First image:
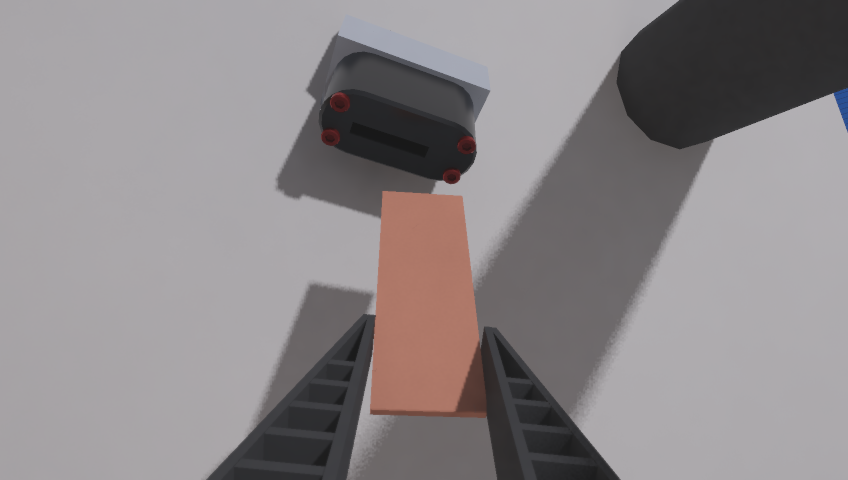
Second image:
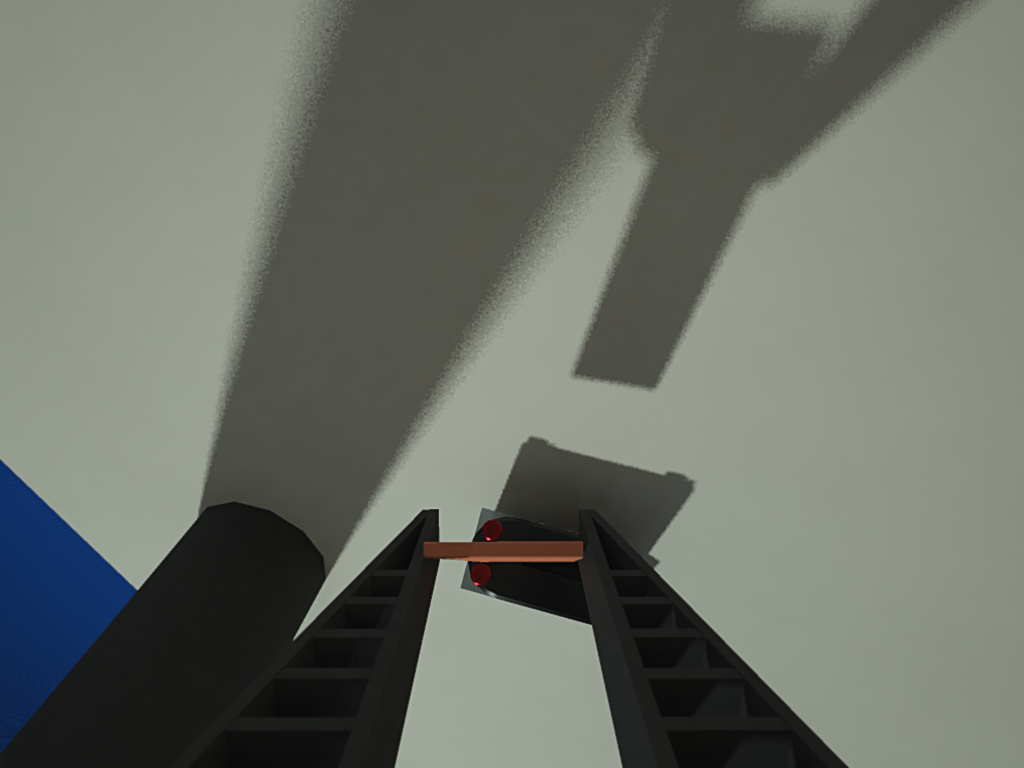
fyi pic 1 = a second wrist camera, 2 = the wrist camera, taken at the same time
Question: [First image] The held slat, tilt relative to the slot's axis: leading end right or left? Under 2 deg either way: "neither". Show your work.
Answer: Leading end at (422, 196)
50 mm back along its center line: (426, 328)
If it were straight, that would be at (415, 326)
The difference has a component of 11.4 px right
At about 4.28 px/mm, that's 11.4 / 4.28 = 2.7 mm
Its tail end leans asin(2.7 / 50) = 3° that way, so its leading end points left
=> Left
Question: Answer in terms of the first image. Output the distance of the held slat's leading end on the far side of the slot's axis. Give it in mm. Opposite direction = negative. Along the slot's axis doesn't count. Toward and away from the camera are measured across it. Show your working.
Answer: Leading end at (422, 196), slot at (389, 140)
Gap along the axis ≈ 23.9 mm
Pushed straight in, it lands at (424, 152)
Its miss has a component of 8.4 px away from the camera
Scale that way ≈ 2.58 px/mm
Offset = 8.4 / 2.58 = 3.3 mm
=> 3.3
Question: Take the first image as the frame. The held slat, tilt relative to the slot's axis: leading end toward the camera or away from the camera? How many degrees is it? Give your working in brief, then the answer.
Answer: If it were straight, the held slat would be seen about 37° from end-on
It's seen about 38° from end-on
Its tail end leans 38 - 37 = 1° away from the camera, so its leading end points toward the camera
=> Toward, 1 deg
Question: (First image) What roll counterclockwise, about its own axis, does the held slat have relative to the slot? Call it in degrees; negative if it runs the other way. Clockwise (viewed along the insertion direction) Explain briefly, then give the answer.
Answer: Across its leading end, its midline runs from (382, 193) to (461, 198)
Matched to the slot, that would run from (384, 185) to (459, 206)
So it's rolled about 15° counterclockwise
=> 15
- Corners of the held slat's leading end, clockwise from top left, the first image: (382, 190), (462, 195), (461, 201), (382, 196)
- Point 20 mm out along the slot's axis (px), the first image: (384, 175)
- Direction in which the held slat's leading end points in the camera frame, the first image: [-0.02, -0.68, 0.73]
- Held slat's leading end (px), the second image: (526, 557)
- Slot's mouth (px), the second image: (567, 569)
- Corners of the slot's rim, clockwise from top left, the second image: (525, 549), (612, 573), (609, 588), (521, 565)
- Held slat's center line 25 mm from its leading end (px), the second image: (520, 555)
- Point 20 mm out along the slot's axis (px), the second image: (572, 570)
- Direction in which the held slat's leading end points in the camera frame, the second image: [0.07, 0.28, 0.96]
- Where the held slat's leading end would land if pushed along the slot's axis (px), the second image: (526, 557)
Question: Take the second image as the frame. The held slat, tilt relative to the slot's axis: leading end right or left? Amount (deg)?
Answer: Right, 3 deg
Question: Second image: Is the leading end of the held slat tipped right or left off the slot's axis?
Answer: Right
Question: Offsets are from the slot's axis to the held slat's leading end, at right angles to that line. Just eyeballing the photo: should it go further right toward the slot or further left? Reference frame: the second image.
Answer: It should go further right.
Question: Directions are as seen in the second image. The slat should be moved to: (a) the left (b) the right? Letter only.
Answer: b
